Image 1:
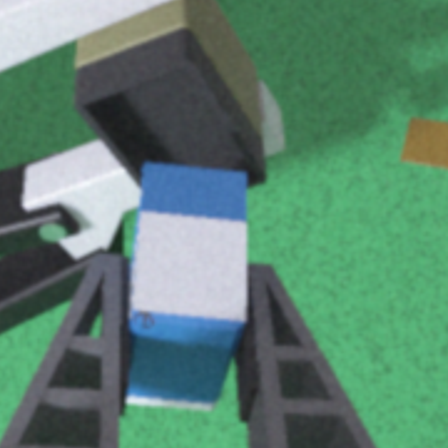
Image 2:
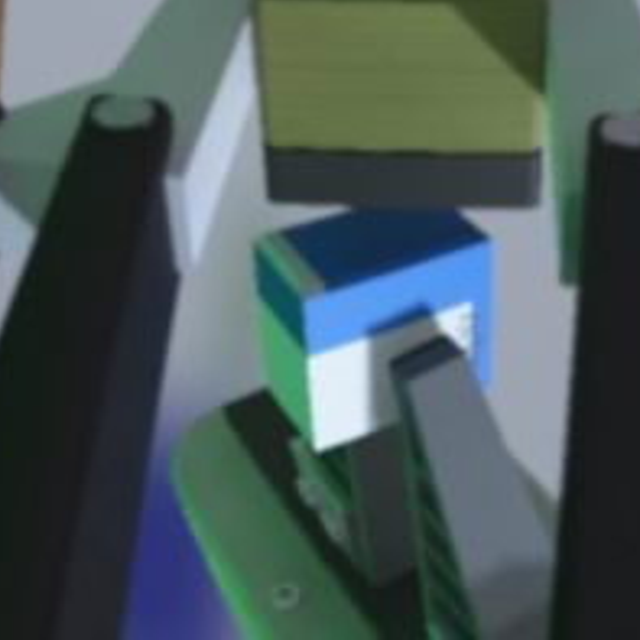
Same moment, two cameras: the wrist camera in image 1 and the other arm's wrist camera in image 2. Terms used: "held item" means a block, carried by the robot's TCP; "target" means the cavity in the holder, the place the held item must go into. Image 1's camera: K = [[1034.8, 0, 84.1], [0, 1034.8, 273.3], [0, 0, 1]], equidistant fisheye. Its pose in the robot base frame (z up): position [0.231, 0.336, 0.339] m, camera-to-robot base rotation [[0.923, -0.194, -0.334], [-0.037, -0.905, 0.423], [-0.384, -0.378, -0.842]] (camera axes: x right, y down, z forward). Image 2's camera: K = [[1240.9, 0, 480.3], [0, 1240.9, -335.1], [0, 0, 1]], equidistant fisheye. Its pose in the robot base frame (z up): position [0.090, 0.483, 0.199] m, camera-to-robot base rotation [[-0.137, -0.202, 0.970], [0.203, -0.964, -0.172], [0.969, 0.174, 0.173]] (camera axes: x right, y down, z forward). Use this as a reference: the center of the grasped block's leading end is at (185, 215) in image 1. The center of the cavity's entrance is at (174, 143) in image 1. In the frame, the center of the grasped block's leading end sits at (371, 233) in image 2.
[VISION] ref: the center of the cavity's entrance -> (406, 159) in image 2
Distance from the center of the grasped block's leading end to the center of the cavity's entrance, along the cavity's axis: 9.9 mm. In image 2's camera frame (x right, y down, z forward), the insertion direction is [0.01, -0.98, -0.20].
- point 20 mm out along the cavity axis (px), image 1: (176, 260)
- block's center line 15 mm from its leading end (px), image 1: (180, 310)
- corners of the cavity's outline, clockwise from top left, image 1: (82, 105), (184, 67), (259, 179), (165, 209)
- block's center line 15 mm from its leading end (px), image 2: (376, 338)
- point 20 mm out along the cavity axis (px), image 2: (409, 301)
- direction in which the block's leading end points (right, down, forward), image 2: [0.01, -0.99, -0.14]
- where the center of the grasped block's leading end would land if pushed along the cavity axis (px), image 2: (368, 160)
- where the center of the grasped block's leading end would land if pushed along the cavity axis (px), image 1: (184, 161)
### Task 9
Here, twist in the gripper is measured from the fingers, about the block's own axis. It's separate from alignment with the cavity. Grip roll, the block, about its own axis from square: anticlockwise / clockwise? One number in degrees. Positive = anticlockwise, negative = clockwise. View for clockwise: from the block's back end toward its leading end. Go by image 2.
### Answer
0
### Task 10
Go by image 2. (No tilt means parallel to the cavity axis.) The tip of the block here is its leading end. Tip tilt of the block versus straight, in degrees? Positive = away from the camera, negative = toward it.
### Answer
+4°
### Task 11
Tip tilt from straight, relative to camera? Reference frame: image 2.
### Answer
4° away from the camera.
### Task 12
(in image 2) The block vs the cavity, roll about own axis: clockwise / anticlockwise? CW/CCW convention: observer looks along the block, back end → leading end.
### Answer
clockwise
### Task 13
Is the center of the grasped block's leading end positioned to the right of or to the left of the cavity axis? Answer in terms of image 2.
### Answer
left
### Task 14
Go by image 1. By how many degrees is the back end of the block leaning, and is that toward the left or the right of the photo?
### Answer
3°, toward the left.
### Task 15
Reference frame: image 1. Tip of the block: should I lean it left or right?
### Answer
Left.
